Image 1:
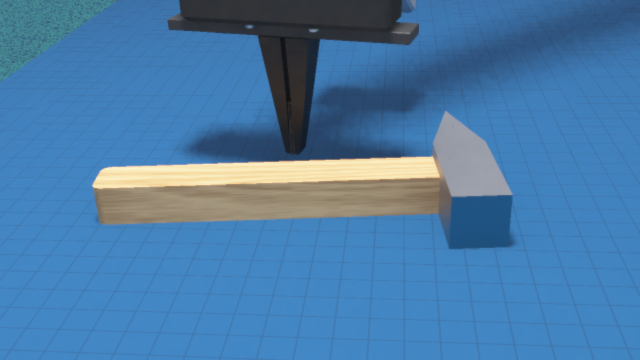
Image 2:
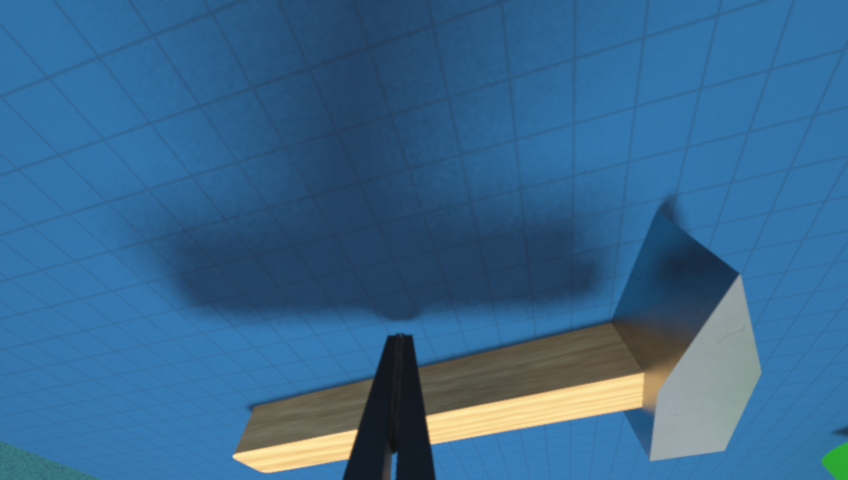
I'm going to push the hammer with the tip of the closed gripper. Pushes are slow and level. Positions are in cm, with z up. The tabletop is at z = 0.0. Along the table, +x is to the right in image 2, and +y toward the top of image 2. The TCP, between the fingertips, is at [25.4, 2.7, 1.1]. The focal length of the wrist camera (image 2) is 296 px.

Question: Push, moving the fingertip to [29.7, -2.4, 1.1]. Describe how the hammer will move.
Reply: It slides, and turns counterclockwise by about 30° (seen from above).

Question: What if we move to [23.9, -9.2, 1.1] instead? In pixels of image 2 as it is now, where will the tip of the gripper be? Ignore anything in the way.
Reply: [384, 473]

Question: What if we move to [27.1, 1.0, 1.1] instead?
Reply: [449, 370]
